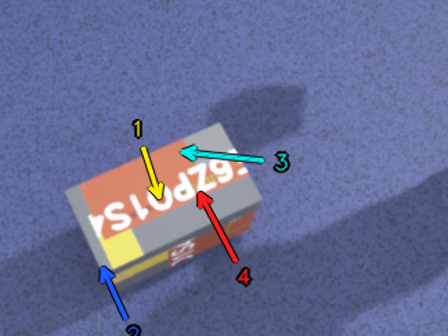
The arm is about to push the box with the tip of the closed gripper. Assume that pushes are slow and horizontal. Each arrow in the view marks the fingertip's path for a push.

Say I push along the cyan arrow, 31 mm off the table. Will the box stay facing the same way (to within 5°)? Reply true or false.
false
